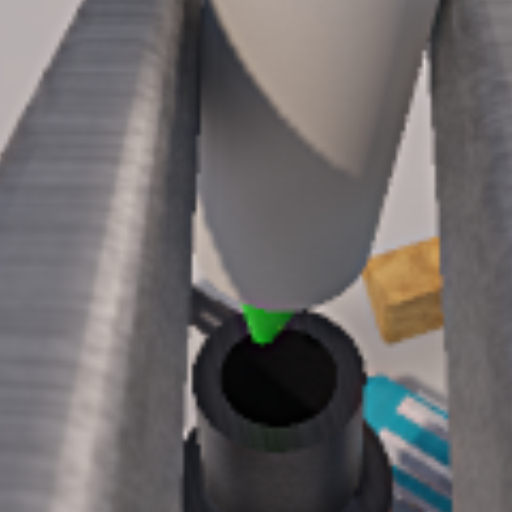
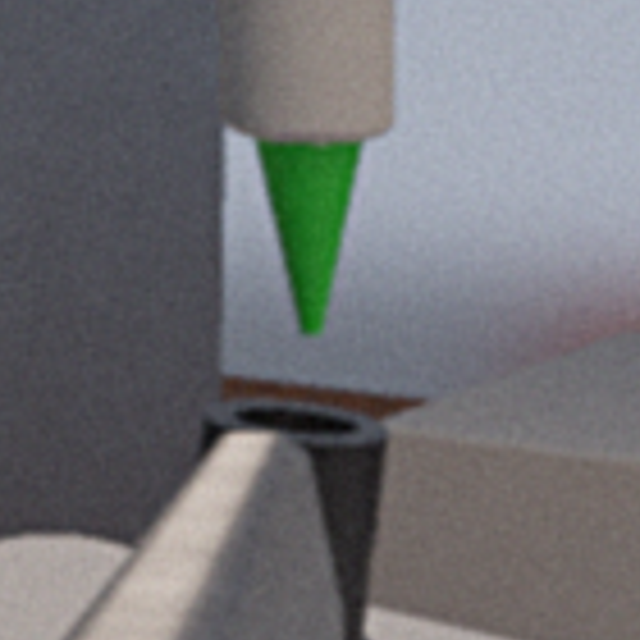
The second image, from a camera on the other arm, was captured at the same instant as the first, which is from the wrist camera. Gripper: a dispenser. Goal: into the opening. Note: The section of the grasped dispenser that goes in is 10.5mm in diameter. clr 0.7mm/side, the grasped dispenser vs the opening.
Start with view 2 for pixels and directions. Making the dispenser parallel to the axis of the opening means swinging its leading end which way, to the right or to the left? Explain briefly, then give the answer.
Leading end at (311, 334)
20 mm back along its center line: (308, 124)
If it were straight, that would be at (335, 125)
The difference has a component of 26.7 px to the left
At about 11.03 px/mm, that's 26.7 / 11.03 = 2.4 mm
Its tail end leans asin(2.4 / 20) = 7° that way, so its leading end points to the right
Answer: Left
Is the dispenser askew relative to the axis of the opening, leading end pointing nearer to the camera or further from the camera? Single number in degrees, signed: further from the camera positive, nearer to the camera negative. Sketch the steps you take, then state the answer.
If it were straight, the dispenser would be seen about 80° from end-on
It's seen about 77° from end-on
Its tail end leans 80 - 77 = 3° nearer to the camera, so its leading end points further from the camera
Answer: 3
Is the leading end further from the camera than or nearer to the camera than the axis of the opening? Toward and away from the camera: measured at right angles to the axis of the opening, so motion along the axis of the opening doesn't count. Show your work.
View 2: leading end at (311, 334), opening at (297, 421)
View 1: leading end at (263, 334), opening at (278, 376)
Let g be the gap along the axis, d the offset away from view 2's camera, and s the offset to the right in view 2
s ≈ 0.3 mm
In view 2 it looks 8.4 mm out along the axis: 0.98 g + 0.21 d = 8.4
In view 1 it looks -1.4 mm across the axis (right is positive): -0.97 d - 0.23 s = -1.4
Solving: g = 8.3 mm, d = 1.4 mm
Answer: Further
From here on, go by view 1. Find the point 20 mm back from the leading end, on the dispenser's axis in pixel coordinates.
(280, 232)
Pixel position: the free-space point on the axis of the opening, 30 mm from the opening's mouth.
(272, 200)
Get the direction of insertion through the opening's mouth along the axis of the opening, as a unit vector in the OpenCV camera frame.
[0.00, 0.75, 0.66]
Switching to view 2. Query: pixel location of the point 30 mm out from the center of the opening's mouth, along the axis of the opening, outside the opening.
(334, 108)
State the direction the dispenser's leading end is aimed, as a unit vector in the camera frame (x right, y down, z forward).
[-0.06, 0.96, 0.28]
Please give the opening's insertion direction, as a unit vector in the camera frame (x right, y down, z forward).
[-0.16, 0.97, 0.19]
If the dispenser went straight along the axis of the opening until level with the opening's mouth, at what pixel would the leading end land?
(301, 418)
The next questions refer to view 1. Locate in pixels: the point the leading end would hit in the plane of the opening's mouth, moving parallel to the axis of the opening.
(265, 376)
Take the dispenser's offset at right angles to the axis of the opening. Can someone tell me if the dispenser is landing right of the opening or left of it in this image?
It's landing left of it.
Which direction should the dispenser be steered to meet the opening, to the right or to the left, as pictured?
It should be steered to the right.
